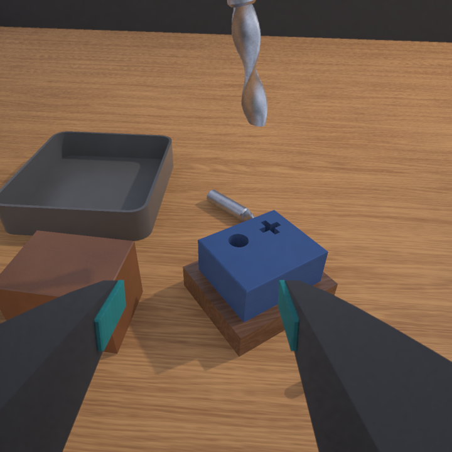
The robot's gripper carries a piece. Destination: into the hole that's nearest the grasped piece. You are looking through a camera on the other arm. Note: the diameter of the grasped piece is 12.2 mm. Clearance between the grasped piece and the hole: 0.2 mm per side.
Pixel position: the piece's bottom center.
(256, 123)
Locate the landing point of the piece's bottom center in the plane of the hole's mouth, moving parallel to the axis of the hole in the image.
(247, 237)
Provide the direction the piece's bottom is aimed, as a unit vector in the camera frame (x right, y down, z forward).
[0.17, 0.79, 0.59]
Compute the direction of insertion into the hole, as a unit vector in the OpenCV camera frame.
[-0.02, 0.78, 0.62]
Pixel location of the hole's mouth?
(238, 240)
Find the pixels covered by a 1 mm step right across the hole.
1.6
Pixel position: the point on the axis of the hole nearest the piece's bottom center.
(245, 125)
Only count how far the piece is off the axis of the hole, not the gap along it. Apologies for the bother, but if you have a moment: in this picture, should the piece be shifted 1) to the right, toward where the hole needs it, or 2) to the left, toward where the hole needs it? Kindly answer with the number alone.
2
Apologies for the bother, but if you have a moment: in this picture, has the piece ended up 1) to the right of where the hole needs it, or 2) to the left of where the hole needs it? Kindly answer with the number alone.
1
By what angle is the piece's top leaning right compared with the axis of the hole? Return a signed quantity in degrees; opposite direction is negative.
-11
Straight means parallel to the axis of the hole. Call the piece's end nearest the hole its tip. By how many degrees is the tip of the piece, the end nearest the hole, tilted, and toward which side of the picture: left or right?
11° to the right
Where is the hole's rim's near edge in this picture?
(237, 247)
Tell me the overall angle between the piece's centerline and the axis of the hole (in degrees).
11 degrees
